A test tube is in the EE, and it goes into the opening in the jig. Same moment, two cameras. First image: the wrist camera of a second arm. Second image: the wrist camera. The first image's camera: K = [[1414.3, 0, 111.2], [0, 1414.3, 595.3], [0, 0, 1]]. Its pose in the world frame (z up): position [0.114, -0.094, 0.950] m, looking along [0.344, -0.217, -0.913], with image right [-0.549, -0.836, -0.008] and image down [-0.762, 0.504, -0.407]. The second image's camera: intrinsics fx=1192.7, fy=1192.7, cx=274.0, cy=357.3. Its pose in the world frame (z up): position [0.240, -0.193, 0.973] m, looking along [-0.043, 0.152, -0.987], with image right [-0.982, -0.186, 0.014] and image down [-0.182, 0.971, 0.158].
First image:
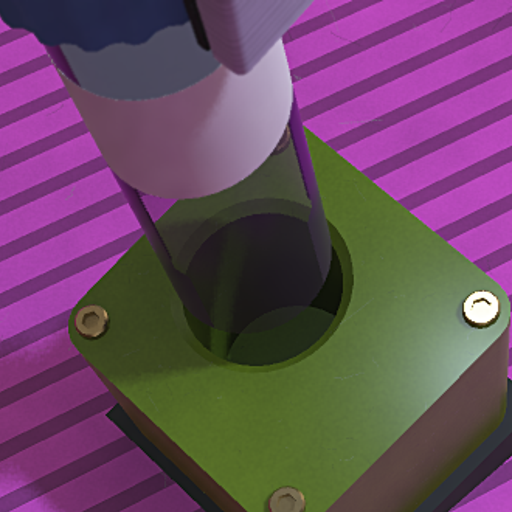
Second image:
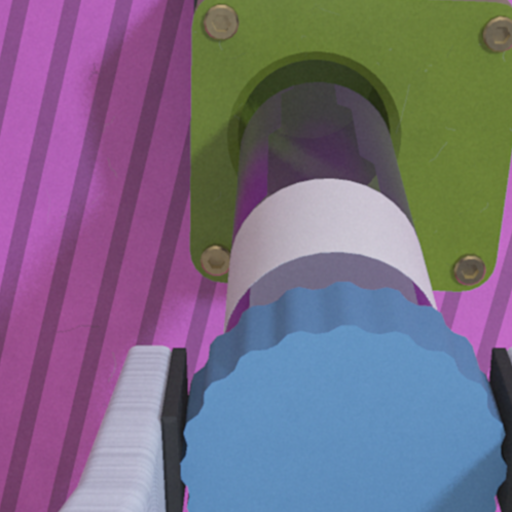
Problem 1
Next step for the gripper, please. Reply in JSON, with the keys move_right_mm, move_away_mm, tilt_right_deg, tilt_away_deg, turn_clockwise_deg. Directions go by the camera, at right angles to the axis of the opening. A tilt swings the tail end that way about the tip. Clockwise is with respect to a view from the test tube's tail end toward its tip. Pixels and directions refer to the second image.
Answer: {"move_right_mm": 0.0, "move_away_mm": 0.2, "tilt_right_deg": 0, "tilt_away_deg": 0, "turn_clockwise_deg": 0}
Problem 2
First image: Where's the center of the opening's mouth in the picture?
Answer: [259, 284]
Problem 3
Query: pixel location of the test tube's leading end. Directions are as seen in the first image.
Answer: [251, 259]
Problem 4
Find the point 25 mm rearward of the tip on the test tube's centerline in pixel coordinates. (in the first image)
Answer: [225, 193]
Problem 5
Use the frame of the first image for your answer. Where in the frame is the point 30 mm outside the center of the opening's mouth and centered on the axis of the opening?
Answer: [231, 210]
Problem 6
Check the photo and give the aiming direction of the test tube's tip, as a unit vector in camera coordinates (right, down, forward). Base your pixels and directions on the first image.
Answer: [0.25, 0.19, 0.95]
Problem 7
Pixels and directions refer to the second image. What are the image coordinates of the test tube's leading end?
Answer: [315, 156]
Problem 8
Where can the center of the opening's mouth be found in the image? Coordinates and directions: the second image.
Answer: [314, 138]
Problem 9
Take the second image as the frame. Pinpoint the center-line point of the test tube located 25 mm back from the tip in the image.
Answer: [320, 204]
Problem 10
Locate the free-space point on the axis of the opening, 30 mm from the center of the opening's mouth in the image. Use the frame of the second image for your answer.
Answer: [319, 192]
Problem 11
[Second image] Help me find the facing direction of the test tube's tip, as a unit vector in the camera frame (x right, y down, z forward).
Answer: [0.00, -0.47, 0.88]
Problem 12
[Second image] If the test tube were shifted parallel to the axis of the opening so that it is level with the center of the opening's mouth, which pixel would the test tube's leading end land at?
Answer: [314, 137]
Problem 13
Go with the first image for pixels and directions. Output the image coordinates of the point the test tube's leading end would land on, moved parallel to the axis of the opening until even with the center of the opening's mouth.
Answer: [260, 283]
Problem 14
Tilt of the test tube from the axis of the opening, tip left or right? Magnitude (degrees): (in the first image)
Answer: 0°
